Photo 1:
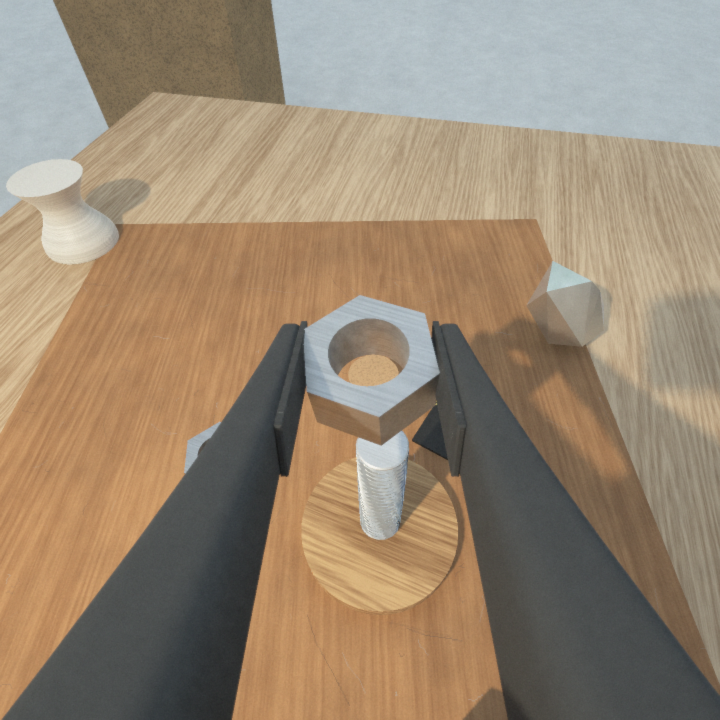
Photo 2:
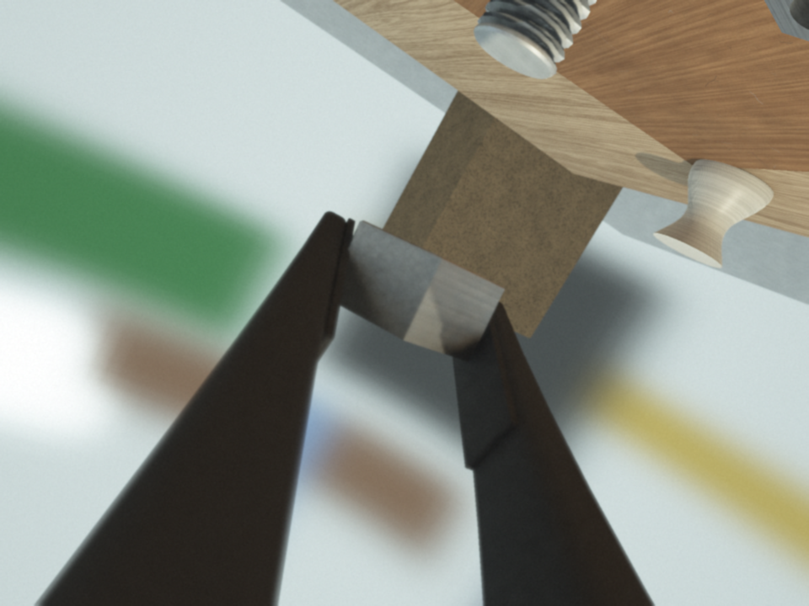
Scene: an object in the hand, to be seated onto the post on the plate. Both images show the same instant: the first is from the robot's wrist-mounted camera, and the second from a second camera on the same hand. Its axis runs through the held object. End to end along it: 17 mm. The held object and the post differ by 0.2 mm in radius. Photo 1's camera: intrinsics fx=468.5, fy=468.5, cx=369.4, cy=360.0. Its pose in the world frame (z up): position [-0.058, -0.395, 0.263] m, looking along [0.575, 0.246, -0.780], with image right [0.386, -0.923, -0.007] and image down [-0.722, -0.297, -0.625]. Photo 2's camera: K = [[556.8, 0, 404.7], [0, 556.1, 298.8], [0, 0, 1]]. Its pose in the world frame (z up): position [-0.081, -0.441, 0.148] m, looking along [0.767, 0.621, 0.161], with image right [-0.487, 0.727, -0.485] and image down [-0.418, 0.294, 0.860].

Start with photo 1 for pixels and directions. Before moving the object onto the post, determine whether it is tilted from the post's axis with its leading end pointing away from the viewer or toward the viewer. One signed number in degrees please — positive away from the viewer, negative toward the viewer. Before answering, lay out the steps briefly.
Leading end at (371, 384)
10 mm back along its center line: (370, 365)
If it were straight, that would be at (371, 362)
The difference has a component of 2.9 px toward the viewer
At about 2.99 px/mm, that's 2.9 / 2.99 = 1.0 mm
Its rear end leans asin(1.0 / 10) = 6° that way, so its leading end points away from the viewer
=> 6
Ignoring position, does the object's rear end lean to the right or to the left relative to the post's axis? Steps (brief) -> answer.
Leading end at (371, 384)
10 mm back along its center line: (370, 365)
If it were straight, that would be at (371, 362)
The difference has a component of 1.6 px to the left
At about 3.81 px/mm, that's 1.6 / 3.81 = 0.4 mm
Its rear end leans asin(0.4 / 10) = 2° that way, so its leading end points to the right
=> left
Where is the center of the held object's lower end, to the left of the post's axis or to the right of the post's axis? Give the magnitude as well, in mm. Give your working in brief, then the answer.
Leading end at (371, 384), post at (382, 444)
Gap along the axis ≈ 44.4 mm
Pushed straight on, it lands at (372, 458)
Its miss has a component of 10.1 px to the left
Scale that way ≈ 2.8 px/mm
Offset = 10.1 / 2.8 = 3.6 mm
=> 3.6 mm left
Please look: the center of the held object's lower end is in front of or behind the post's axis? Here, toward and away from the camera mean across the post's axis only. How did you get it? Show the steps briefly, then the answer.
Photo 1: leading end at (371, 384), post at (382, 444)
Photo 2: leading end at (428, 252), post at (512, 55)
Let g be the gap along the axis, d the offset away from photo 1's camera, and s the offset to the right in photo 1
s ≈ -3.6 mm
In photo 1 it looks 16.3 mm out along the axis: 0.48 g + 0.88 d + 0.02 s = 16.3
In photo 2 it looks 41.4 mm out along the axis: 0.96 g + 0.27 d - 0.07 s = 41.4
Solving: g = 44.4 mm, d = -5.6 mm
=> in front
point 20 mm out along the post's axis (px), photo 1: (383, 415)
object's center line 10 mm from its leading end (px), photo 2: (408, 293)
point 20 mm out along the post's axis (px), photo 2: (464, 141)
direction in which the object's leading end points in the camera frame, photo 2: [0.43, -0.90, -0.08]
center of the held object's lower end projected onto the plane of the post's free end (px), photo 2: (536, 61)
